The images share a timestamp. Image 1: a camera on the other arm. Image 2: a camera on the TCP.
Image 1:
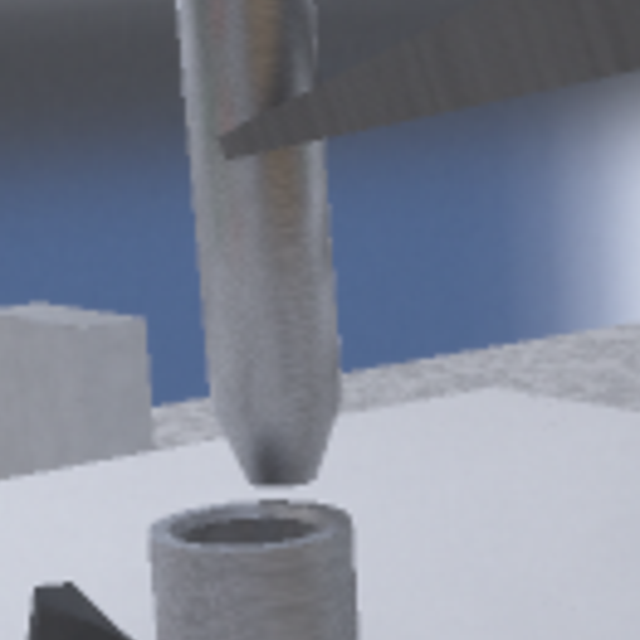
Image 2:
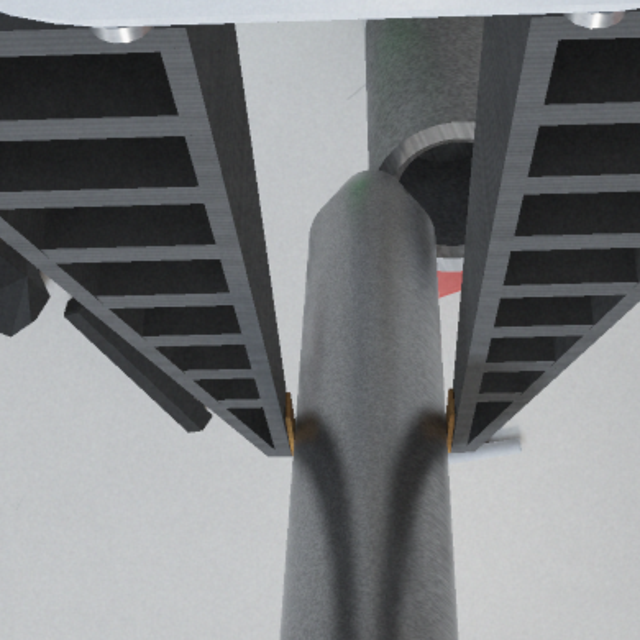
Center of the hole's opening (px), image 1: [249, 524]
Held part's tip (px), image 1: [282, 480]
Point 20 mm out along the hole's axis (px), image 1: [242, 419]
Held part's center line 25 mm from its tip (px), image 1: [272, 354]
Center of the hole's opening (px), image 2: [456, 201]
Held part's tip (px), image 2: [372, 196]
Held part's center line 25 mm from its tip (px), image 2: [371, 272]
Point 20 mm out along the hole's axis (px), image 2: [463, 258]
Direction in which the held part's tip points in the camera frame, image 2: [0.01, -0.76, 0.65]
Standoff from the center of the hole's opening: 4 mm
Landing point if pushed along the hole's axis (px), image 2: [372, 185]
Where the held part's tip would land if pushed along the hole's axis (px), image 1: [284, 500]

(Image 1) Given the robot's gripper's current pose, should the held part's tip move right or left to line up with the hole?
Left

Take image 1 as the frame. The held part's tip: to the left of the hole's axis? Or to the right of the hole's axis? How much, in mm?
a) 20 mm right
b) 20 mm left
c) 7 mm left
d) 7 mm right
d

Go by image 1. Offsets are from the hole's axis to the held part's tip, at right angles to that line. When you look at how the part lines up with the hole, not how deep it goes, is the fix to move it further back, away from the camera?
No

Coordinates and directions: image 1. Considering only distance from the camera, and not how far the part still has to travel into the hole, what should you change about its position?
Move it closer to the camera

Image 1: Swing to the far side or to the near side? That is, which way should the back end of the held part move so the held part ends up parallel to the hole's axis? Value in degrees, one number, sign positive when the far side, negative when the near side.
-1

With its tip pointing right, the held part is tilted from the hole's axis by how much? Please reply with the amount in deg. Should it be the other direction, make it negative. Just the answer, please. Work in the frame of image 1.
1

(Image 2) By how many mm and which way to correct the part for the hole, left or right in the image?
18 mm right

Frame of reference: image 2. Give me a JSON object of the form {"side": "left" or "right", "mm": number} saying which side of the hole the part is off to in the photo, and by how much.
{"side": "left", "mm": 18}

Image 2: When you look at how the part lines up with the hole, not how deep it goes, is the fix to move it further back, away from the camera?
Yes
